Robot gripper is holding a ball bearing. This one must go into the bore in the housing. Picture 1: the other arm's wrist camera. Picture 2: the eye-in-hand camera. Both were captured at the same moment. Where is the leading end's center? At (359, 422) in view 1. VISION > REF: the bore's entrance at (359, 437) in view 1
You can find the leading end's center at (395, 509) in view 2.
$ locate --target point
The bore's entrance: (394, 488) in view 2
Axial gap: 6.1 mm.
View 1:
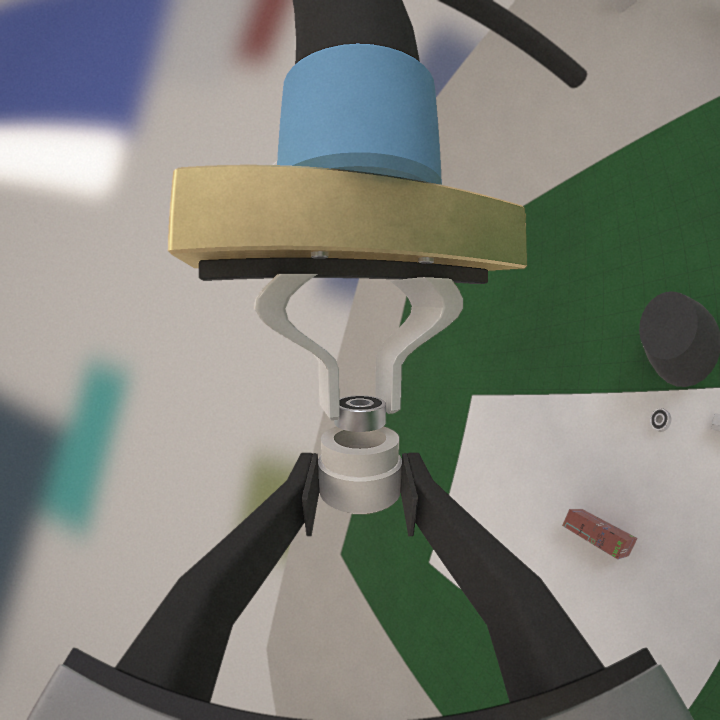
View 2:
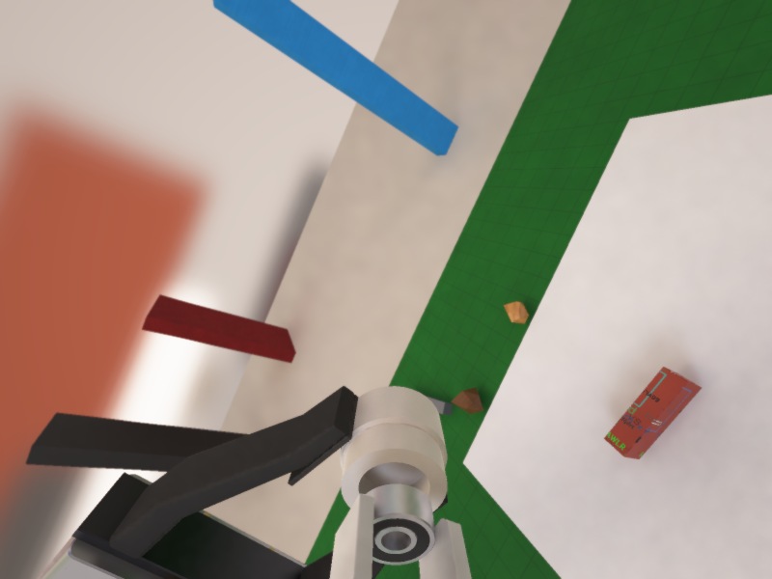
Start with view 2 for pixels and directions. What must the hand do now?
It's lined up and straight, so push it straight in.
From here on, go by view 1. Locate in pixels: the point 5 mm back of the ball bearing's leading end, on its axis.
(359, 409)
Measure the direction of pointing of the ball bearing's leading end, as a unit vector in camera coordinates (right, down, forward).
[-0.01, 0.98, 0.18]
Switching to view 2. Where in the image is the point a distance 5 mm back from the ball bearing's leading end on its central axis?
(395, 530)
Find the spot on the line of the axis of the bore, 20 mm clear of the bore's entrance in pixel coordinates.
(396, 573)
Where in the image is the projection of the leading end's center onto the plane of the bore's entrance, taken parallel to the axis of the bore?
(394, 488)
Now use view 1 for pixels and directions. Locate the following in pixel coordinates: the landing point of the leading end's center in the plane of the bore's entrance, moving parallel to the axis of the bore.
(359, 437)
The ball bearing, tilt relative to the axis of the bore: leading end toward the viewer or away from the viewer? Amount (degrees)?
0°
